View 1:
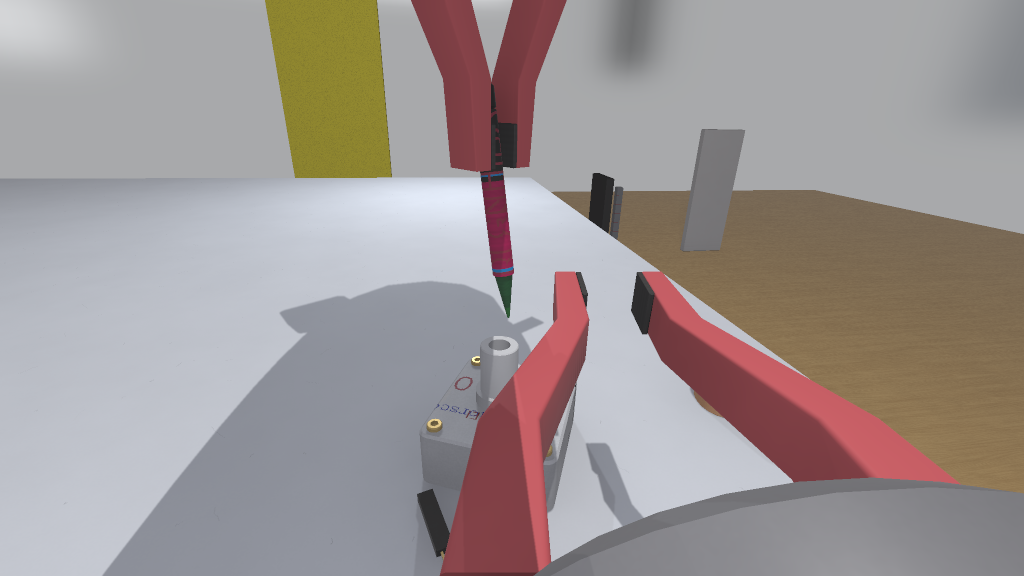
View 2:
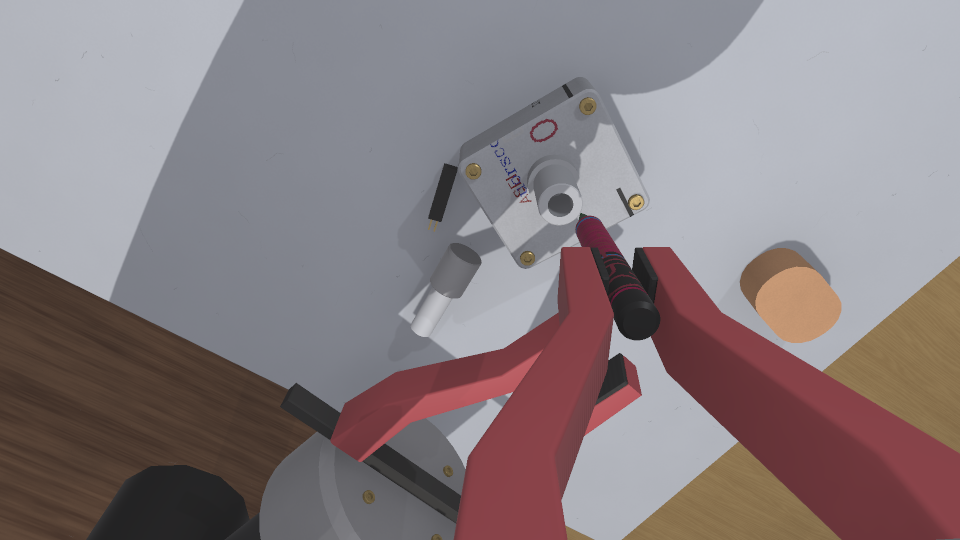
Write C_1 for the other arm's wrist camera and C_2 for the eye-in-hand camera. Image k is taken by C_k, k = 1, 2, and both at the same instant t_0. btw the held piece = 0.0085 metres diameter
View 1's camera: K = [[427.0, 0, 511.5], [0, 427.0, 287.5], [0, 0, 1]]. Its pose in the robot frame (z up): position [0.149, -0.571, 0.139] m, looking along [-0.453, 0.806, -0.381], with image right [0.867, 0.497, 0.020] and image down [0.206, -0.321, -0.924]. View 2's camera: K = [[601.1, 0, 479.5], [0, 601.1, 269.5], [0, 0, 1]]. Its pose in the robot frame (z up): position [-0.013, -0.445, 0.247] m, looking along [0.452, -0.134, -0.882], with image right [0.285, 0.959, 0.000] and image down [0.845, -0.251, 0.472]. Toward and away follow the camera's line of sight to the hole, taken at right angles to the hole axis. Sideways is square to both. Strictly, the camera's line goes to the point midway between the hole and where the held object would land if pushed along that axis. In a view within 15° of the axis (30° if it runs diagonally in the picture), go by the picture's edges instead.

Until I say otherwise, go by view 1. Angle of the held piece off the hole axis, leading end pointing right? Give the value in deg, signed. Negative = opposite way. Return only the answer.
7
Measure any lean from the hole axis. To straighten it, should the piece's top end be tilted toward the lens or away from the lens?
Toward the lens, 5 degrees.
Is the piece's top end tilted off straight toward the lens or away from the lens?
Away from the lens, 5 degrees.
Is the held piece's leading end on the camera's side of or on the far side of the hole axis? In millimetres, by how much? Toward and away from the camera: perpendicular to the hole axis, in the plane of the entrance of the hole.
far side, 4.5 mm
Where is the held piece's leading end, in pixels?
(508, 317)
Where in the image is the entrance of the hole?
(499, 344)
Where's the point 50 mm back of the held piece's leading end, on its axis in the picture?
(494, 193)
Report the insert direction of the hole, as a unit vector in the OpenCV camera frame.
[-0.02, 0.92, 0.38]
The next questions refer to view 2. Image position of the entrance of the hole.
(560, 205)
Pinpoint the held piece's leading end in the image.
(581, 214)
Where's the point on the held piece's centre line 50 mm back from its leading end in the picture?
(606, 262)
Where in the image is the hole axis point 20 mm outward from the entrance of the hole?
(567, 228)
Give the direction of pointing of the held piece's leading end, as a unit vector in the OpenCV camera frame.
[0.03, -0.33, 0.94]
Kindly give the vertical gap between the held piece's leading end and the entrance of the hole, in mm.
10.1 mm
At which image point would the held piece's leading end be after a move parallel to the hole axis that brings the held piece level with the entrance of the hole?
(576, 202)
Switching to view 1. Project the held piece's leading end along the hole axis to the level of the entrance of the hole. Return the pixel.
(508, 339)
